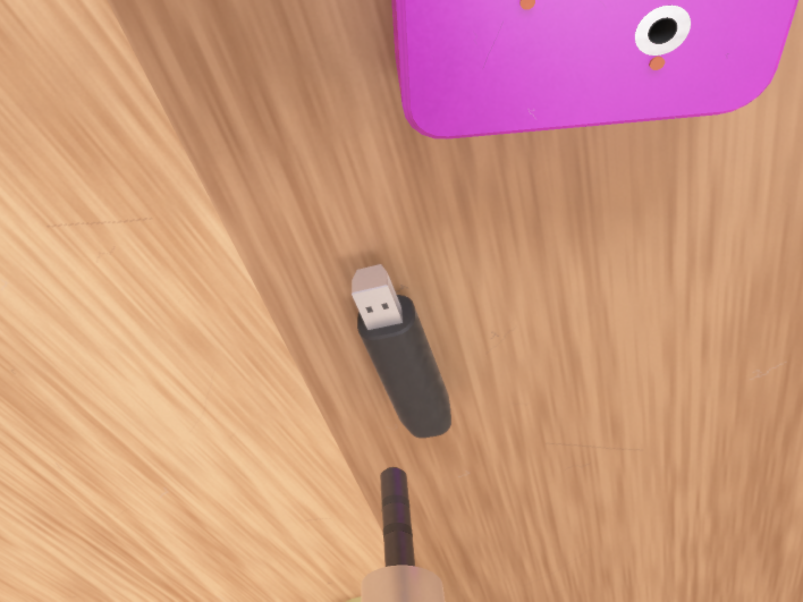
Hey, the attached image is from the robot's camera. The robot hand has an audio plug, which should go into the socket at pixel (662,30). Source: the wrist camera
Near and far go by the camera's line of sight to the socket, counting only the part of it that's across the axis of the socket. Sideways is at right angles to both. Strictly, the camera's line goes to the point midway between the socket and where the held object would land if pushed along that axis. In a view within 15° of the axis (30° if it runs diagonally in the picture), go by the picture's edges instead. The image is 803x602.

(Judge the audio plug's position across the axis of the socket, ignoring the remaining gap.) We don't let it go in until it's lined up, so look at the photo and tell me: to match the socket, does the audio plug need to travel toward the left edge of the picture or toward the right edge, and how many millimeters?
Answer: Toward the right edge, 52.4 mm
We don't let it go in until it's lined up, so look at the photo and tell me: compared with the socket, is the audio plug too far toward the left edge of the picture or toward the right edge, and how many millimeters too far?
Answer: Toward the left edge, 52.4 mm
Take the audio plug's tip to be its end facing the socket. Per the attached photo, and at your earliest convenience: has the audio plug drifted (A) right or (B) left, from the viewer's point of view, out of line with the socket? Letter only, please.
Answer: B
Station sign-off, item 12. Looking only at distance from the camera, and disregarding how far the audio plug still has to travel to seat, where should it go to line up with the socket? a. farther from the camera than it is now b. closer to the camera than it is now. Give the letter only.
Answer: b
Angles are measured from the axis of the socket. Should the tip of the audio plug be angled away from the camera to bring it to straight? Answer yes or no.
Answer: no
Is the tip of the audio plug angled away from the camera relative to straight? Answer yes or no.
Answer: yes
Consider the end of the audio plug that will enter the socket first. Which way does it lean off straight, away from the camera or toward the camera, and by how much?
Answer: Away from the camera, 3°
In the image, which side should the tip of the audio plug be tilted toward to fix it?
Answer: Right
